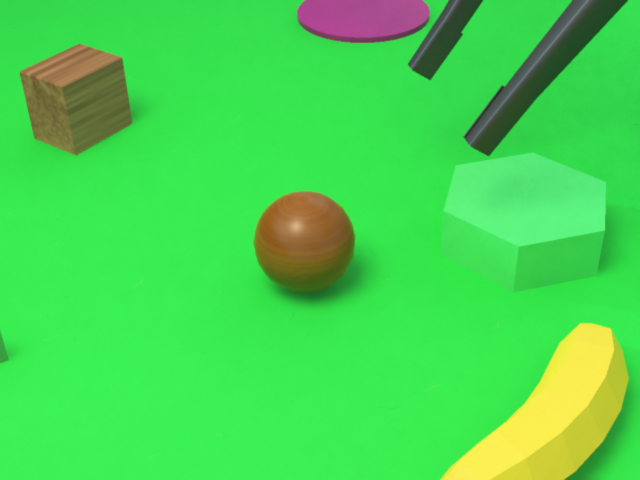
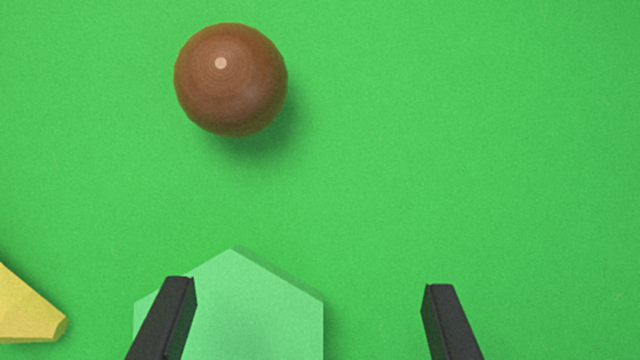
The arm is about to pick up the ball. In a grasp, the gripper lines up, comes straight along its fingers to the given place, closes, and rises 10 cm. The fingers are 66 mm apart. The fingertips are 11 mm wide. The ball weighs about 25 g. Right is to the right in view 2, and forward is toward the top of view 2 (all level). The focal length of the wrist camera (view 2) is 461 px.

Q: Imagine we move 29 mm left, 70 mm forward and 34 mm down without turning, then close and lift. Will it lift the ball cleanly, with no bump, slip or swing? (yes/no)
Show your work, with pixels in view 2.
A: Open fingertips: (145, 87) and (321, 93)
Their height above the table: 25 mm
Way in: clear.
The fingers overlap it by 17 mm from their tips.
Width at the pads: 41 mm
Once gripped, the pads press on it about 15° from head-on.
Weight: about 25 g
Center of mass: (232, 81)
The pads can hold that.
Answer: yes

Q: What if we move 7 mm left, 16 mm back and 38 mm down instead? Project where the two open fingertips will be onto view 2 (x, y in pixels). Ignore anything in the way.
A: (200, 319) and (379, 324)

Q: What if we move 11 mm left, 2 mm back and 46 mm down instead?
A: (196, 275) and (366, 280)

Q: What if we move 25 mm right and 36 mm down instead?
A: (287, 274) and (465, 279)

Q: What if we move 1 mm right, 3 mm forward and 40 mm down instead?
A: (226, 264) and (401, 269)
